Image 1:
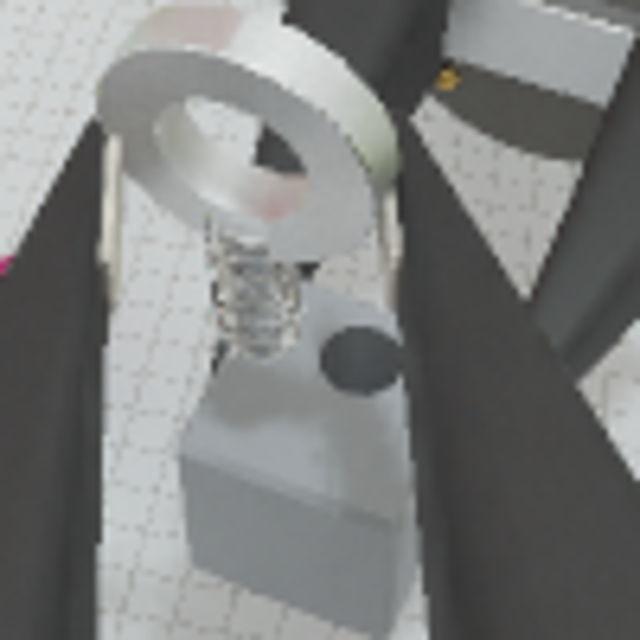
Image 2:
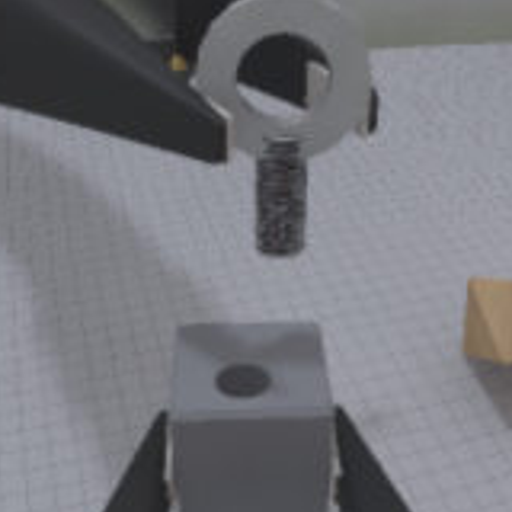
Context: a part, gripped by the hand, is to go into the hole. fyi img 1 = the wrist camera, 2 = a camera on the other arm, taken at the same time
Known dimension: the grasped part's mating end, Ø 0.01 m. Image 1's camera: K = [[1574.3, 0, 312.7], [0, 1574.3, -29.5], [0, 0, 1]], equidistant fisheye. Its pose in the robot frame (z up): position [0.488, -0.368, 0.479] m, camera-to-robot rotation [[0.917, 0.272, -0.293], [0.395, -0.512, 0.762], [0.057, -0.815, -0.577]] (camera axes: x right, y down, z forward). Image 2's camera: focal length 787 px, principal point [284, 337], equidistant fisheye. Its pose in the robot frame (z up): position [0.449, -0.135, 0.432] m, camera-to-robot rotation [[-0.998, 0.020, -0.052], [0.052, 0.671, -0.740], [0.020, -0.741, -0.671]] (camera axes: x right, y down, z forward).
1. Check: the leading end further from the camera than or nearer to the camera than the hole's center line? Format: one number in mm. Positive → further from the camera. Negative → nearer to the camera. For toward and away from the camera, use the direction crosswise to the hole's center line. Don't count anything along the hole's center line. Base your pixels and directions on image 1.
-10

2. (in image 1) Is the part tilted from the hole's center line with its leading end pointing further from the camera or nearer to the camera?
Further

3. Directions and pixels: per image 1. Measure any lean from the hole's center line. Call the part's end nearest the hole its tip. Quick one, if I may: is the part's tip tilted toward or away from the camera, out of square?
Away

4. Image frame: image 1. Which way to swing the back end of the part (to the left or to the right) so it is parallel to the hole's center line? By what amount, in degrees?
2° right
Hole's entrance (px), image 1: [361, 360]
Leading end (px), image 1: [260, 327]
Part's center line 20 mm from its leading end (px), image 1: [251, 223]
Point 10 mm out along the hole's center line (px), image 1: [364, 316]
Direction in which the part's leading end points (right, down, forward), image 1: [0.02, 0.72, 0.70]
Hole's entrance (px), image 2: [242, 380]
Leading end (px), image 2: [280, 248]
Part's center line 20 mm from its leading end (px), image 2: [281, 149]
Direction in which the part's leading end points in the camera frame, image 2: [-0.02, 0.84, 0.53]
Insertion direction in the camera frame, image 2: [0.00, 0.82, 0.57]
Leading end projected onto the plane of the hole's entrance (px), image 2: [279, 339]
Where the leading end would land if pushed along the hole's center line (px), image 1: [262, 421]

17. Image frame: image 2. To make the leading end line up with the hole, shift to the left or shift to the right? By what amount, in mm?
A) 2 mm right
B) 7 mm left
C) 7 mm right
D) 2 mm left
B
